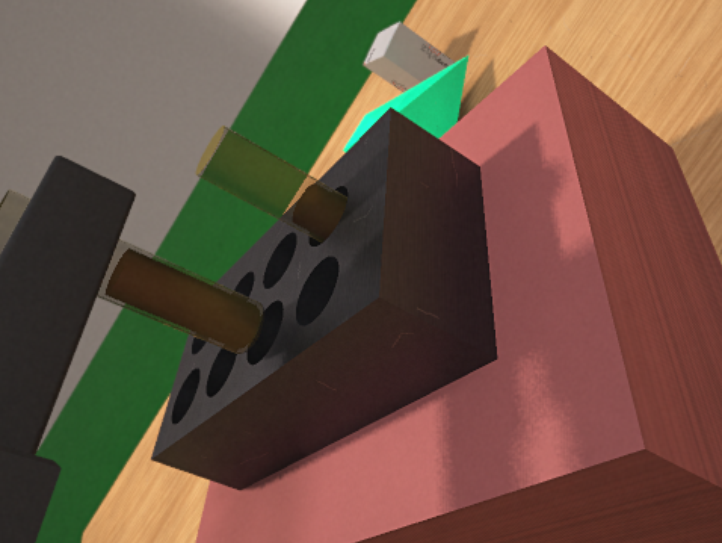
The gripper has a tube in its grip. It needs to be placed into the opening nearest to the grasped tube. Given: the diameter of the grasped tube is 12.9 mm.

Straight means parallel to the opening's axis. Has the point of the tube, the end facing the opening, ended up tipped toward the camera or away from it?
Away from it
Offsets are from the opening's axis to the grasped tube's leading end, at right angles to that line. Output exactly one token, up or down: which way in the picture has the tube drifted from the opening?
down
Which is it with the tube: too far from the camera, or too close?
Too close to the camera, 4.0 mm.
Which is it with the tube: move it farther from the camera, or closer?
Move it farther from the camera, 4.0 mm.
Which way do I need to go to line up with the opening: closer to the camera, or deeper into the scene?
Deeper into the scene.
